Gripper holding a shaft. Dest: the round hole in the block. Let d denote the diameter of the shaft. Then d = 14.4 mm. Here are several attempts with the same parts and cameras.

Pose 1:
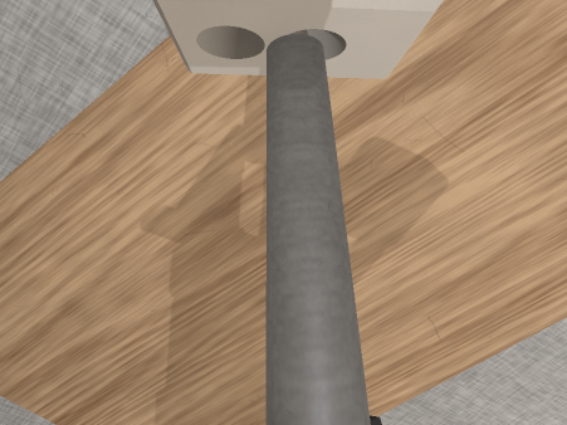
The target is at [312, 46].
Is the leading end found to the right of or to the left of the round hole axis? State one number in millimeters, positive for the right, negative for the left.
-4.5
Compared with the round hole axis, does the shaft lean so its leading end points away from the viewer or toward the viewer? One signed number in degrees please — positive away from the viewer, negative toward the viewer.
8
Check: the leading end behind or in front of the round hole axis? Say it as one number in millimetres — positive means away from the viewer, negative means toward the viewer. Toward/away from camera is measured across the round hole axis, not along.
-1.9
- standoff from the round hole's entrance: 2.5 mm

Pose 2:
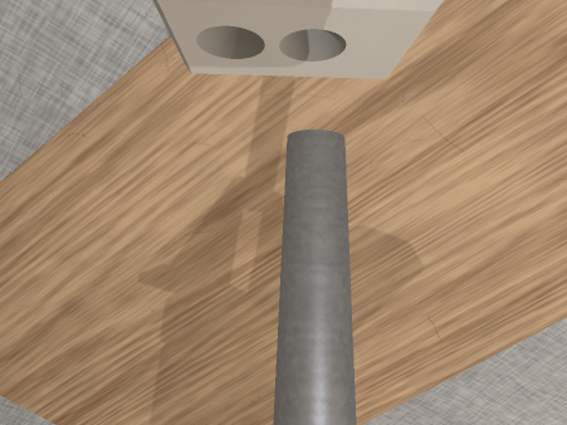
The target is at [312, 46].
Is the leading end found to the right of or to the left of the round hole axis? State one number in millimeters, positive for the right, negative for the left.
0.3
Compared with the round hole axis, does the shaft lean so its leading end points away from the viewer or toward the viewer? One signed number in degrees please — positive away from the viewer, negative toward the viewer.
2
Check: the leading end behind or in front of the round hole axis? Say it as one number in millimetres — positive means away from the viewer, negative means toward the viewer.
8.5
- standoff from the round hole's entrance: 21.5 mm

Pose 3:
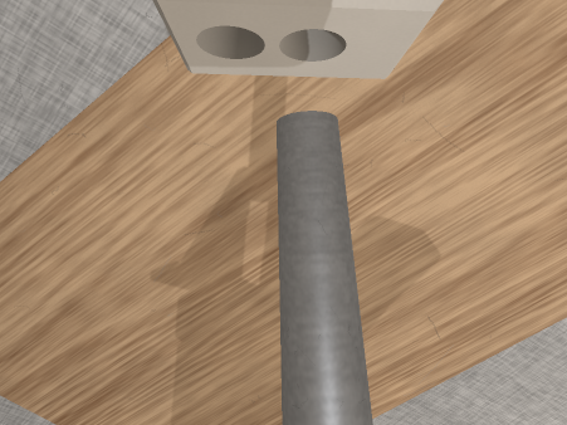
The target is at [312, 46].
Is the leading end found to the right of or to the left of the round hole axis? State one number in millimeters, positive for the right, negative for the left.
-1.7
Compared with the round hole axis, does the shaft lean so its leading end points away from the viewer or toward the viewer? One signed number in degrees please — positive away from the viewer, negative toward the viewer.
2
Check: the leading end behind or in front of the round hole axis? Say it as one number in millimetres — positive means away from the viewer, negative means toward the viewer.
1.2
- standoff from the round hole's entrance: 19.4 mm

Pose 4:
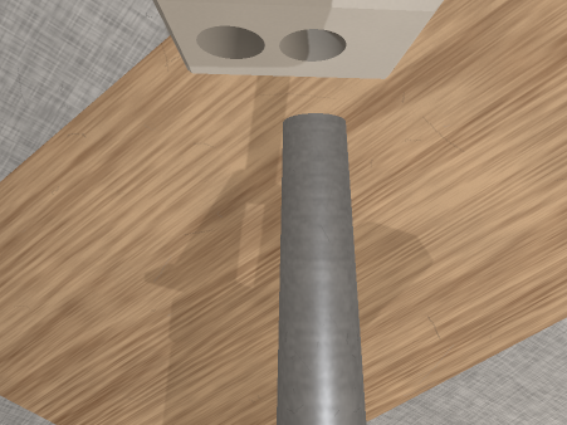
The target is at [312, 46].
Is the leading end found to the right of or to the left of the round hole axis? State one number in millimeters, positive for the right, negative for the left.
0.0
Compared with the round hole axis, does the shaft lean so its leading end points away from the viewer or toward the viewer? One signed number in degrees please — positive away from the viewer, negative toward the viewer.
0
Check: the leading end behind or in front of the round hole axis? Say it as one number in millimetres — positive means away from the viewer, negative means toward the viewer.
0.0
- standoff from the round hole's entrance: 20.1 mm

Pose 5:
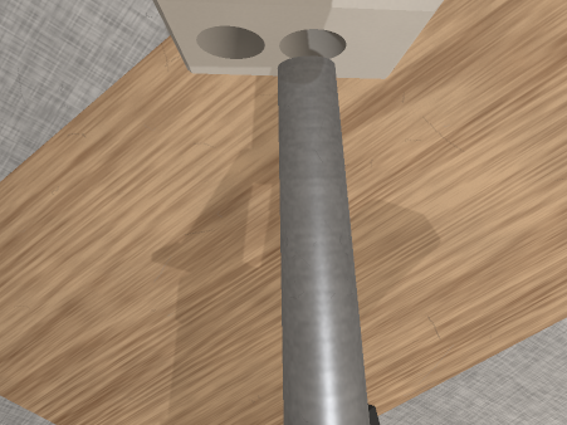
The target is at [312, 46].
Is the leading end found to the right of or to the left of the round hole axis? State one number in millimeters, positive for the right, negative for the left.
-1.7
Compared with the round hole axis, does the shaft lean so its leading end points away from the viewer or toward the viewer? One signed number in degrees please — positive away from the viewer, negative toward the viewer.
-3
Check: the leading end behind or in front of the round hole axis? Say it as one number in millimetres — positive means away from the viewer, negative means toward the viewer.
-0.1
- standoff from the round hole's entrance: 6.0 mm

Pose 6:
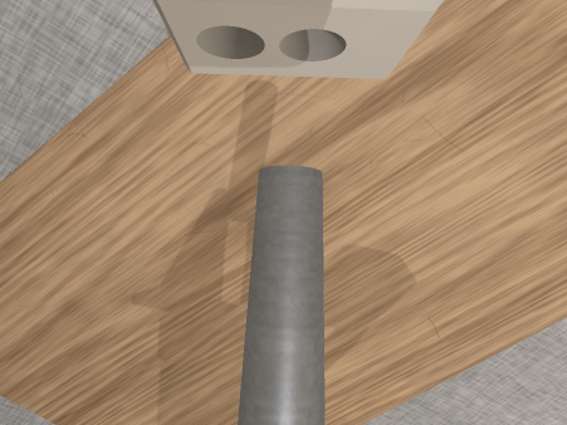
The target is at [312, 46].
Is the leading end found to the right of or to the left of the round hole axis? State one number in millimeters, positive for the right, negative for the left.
-5.4
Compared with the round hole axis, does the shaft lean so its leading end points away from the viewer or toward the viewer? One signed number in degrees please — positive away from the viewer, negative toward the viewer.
3
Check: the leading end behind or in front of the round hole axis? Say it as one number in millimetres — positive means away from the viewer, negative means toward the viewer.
3.9
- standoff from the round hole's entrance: 30.4 mm

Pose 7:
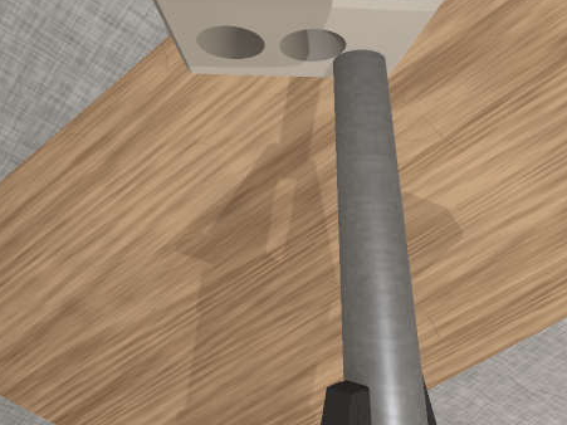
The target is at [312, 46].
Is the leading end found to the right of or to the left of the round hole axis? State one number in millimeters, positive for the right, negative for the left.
12.1
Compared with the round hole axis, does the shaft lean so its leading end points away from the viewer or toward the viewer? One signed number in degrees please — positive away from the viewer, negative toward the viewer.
0
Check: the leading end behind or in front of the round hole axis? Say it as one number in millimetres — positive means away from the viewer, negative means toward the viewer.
10.0
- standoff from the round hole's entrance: 0.3 mm

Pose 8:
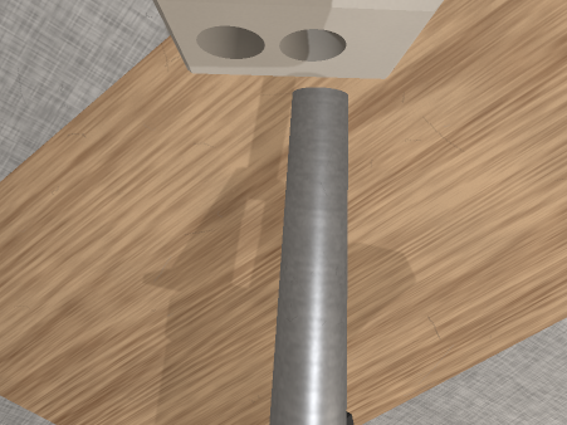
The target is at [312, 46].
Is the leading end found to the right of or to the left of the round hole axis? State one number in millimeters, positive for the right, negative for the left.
1.6
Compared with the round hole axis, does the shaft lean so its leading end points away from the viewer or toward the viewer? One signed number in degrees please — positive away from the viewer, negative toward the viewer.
-6
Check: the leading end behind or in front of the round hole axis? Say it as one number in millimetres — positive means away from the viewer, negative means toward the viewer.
6.1
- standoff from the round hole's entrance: 11.0 mm
